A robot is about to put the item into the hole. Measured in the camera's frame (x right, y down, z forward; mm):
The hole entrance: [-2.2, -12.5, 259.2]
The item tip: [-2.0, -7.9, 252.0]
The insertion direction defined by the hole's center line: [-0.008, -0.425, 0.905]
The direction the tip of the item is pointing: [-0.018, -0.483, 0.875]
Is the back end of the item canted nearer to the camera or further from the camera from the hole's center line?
further
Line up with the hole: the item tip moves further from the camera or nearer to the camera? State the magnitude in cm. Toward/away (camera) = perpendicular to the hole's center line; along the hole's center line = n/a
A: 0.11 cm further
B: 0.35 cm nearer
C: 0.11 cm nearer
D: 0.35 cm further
C
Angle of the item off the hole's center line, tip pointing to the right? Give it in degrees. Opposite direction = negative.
-1
